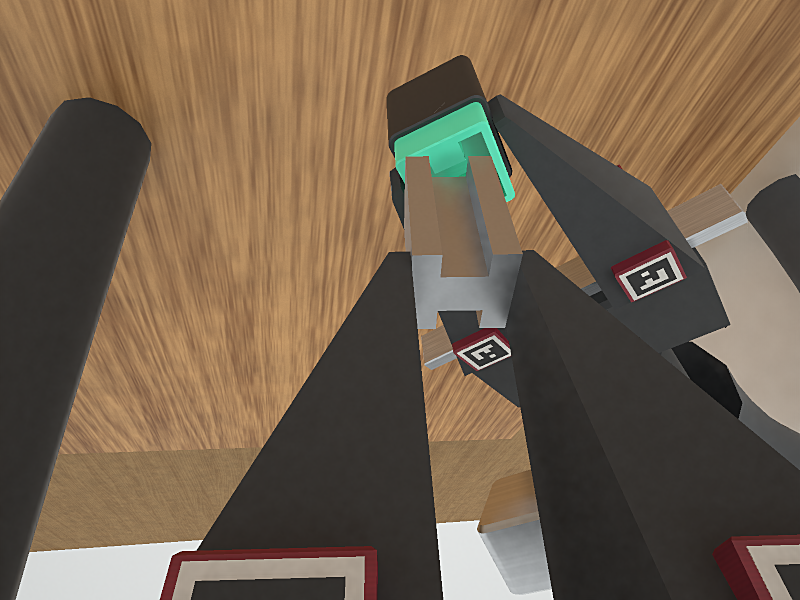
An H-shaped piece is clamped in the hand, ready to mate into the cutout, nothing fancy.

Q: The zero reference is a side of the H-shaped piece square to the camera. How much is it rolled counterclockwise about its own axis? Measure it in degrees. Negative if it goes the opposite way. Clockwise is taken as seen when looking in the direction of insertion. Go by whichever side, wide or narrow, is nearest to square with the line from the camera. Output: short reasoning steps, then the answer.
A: Across its tip, its midline runs from (404, 193) to (485, 192)
Square to the camera, that would run from (405, 200) to (485, 185)
So it's rolled about 12° clockwise
Answer: -12
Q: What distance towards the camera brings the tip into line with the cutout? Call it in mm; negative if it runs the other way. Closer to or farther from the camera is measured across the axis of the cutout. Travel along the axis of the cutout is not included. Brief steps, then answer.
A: Tip at (445, 193), cutout at (457, 181)
Gap along the axis ≈ 8.3 mm
Pushed straight in, it lands at (441, 174)
Its miss has a component of 10.7 px closer to the camera
Scale that way ≈ 3.47 px/mm
Offset = 10.7 / 3.47 = 3.1 mm
Answer: -3.1
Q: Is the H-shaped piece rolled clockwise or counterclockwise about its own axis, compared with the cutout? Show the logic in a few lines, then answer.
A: Across its tip, its midline runs from (404, 193) to (485, 192)
Matched to the cutout, that would run from (408, 208) to (483, 176)
So it's rolled about 27° clockwise
Answer: Clockwise
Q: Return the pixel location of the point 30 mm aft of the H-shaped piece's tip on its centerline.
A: (459, 279)
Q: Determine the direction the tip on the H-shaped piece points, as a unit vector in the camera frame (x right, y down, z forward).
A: [-0.03, -0.71, 0.71]
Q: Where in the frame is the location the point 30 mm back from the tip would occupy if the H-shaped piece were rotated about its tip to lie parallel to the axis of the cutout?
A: (461, 279)
